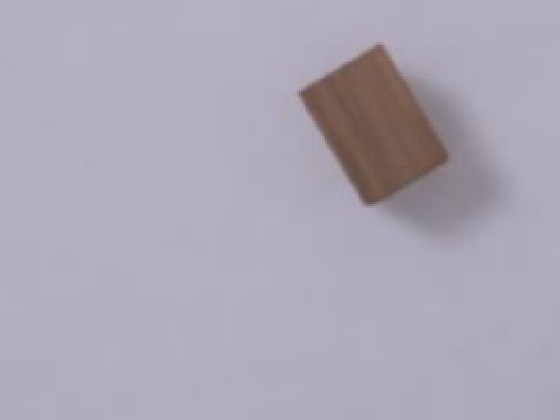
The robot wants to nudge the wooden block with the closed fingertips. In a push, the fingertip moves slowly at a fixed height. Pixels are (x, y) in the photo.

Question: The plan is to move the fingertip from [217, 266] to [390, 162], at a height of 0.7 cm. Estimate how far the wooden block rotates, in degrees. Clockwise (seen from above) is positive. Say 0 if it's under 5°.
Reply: -51
